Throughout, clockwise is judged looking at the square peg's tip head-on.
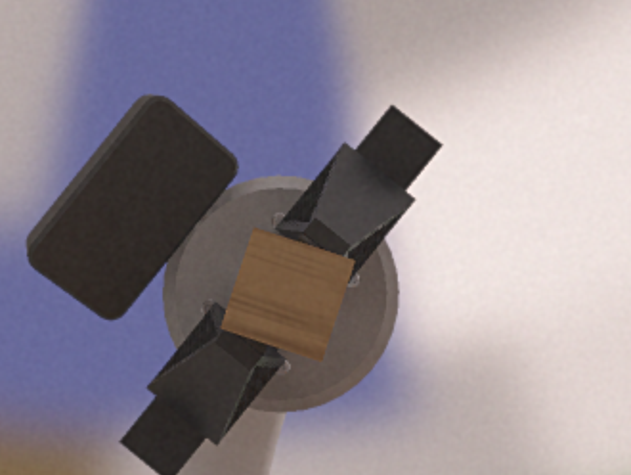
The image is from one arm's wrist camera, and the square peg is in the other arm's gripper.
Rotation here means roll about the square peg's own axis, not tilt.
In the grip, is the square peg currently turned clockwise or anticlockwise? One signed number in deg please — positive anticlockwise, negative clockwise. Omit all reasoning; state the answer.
21
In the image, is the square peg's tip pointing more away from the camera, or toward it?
toward
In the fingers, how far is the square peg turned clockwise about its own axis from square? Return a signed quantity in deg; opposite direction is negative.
-21
